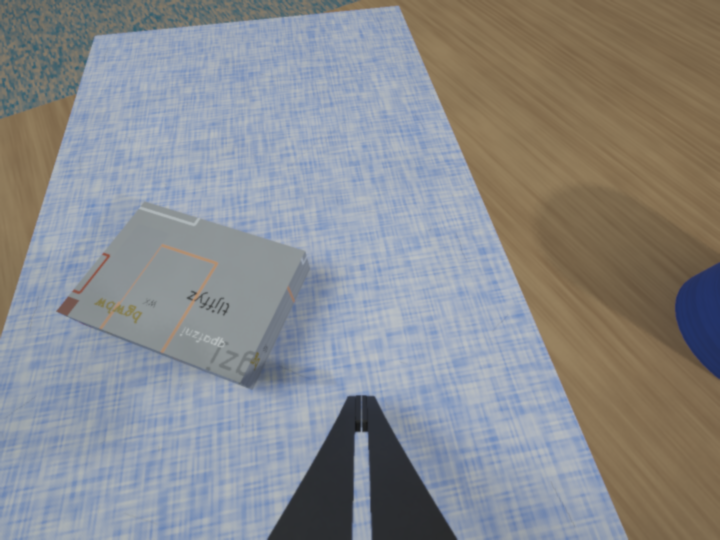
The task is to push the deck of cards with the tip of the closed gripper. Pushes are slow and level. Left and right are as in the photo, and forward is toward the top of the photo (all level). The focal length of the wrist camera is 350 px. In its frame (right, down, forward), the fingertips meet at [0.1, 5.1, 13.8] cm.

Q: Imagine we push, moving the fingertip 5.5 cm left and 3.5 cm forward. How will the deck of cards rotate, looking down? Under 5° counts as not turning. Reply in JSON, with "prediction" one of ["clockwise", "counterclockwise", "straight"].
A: {"prediction": "straight"}
